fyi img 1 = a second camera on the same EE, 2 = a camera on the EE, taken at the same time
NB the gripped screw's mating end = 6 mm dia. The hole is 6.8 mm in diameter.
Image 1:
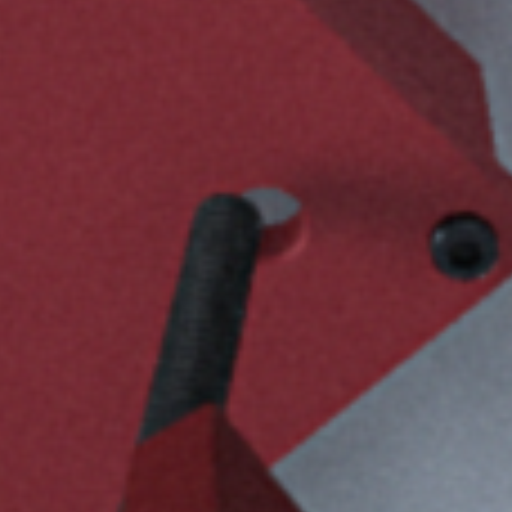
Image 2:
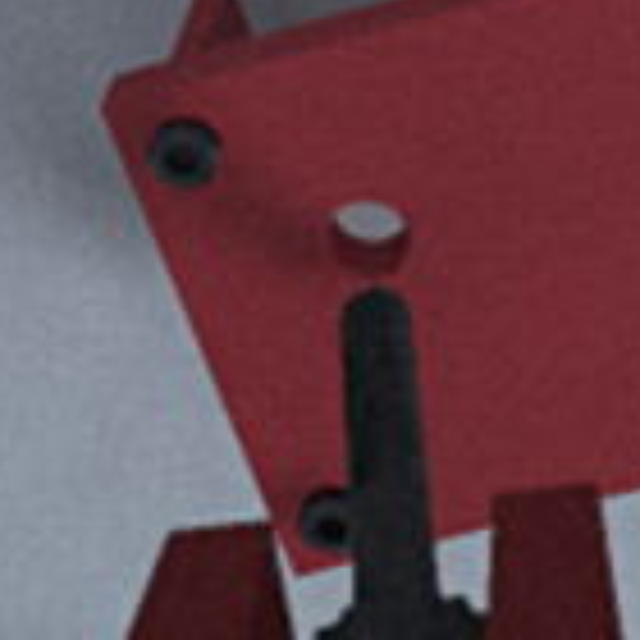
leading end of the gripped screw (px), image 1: [228, 219]
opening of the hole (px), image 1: [265, 226]
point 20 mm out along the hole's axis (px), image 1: [259, 393]
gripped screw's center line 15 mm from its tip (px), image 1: [197, 359]
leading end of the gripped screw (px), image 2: [375, 316]
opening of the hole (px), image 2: [365, 241]
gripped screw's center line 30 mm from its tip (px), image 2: [396, 596]
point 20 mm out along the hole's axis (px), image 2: [336, 411]
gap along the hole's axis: 3.8 mm
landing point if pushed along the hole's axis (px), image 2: [380, 286]
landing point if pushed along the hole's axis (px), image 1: [230, 191]

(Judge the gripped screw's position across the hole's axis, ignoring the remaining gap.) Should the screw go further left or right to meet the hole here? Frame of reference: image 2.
left

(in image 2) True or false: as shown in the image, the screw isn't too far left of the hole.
True

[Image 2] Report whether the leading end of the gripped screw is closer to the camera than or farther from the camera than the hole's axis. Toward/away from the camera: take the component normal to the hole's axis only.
farther

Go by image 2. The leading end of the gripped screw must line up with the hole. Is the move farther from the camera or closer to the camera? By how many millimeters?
closer, 4.1 mm

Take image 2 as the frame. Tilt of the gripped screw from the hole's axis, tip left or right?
left

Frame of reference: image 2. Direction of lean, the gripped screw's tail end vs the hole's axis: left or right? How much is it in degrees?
right, 8°

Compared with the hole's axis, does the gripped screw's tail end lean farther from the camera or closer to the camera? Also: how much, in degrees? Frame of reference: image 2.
closer, 3°

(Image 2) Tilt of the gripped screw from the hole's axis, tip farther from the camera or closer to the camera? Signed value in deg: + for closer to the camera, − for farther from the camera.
-3

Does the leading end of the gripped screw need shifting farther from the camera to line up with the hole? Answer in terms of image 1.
yes

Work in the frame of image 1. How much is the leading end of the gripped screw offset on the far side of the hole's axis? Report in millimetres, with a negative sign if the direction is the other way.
-3.2
